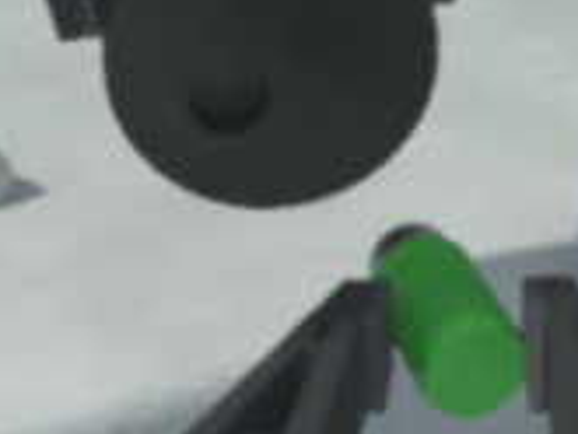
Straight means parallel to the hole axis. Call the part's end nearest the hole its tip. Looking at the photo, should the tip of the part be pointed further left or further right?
It should be pointed further right.

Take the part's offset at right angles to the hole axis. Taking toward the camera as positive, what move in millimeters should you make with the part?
17 mm

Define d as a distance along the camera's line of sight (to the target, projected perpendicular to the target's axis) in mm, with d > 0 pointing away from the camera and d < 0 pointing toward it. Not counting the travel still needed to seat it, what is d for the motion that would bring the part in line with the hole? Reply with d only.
-17

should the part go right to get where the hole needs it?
no

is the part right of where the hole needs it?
yes

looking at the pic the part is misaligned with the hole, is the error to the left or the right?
to the right
